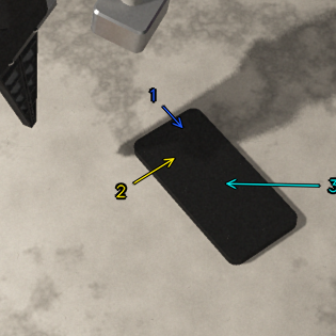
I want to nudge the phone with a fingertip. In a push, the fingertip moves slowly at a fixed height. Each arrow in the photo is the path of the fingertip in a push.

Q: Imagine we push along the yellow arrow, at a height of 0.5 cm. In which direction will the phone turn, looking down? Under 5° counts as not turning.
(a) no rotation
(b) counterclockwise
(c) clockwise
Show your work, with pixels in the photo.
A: The push goes from [134, 183] to [173, 158].
In the photo, it goes mostly right.
The center of mass is at [213, 183].
The push's line passes above the center of mass.
Pushing right, above the center of mass, turns it clockwise.
Answer: c
